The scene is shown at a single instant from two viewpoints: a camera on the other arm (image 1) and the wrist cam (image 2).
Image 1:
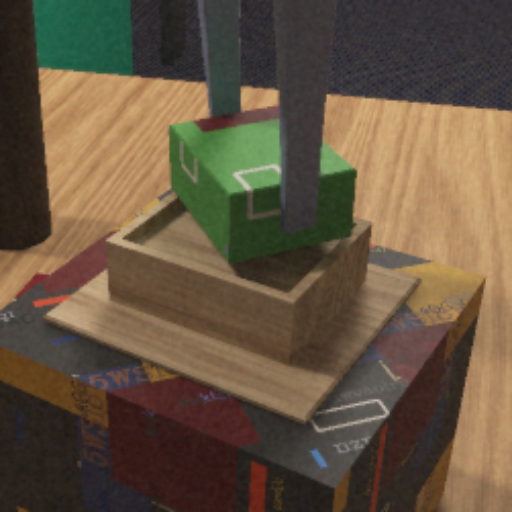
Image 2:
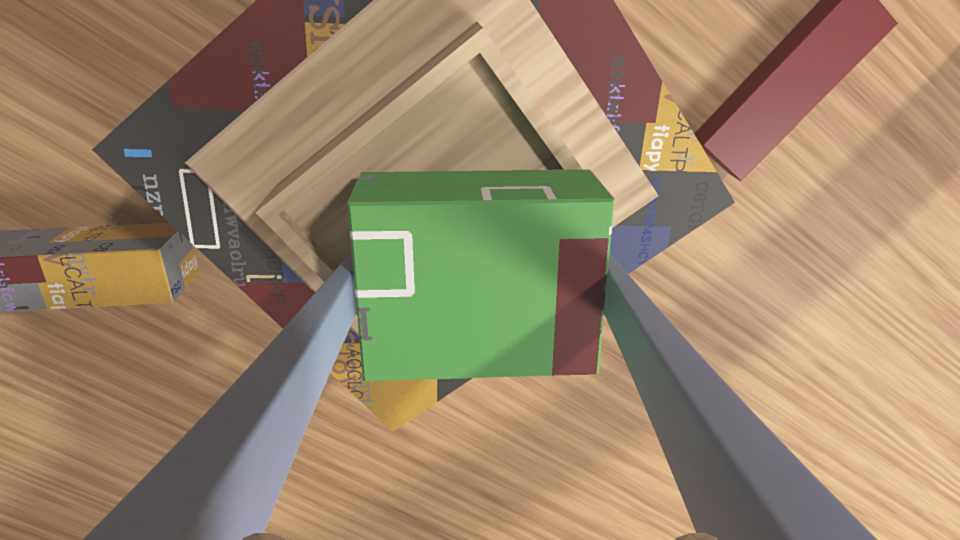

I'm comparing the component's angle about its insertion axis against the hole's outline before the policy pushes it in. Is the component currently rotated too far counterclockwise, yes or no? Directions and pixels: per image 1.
No.
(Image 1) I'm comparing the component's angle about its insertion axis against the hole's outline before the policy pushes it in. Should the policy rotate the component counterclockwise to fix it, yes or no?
Yes.
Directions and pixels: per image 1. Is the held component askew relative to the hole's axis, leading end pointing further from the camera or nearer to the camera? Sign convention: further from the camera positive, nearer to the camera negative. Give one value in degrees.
1
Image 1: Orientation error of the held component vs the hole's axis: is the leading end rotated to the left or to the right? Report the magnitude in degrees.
Right, 1 degree
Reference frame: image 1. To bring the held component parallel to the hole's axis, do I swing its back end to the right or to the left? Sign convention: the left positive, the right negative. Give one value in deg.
-1
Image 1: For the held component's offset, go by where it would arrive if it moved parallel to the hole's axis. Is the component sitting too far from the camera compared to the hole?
Yes
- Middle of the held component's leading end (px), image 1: [256, 211]
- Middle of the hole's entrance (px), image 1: [240, 231]
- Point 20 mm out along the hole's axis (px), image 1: [241, 178]
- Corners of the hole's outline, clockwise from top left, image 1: [121, 238], [201, 180], [357, 223], [288, 293]
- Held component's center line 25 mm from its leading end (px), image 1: [257, 147]
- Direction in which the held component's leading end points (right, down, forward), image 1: [0.04, 0.82, 0.57]
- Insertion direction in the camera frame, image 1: [0.02, 0.83, 0.55]
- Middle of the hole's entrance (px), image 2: [441, 216]
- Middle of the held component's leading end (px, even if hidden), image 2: [476, 252]
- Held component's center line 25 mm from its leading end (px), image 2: [482, 294]
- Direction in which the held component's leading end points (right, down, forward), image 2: [-0.05, -0.40, 0.91]
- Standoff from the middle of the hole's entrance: 0.9 mm
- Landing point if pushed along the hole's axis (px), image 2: [476, 251]
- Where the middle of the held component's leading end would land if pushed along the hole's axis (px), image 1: [256, 214]
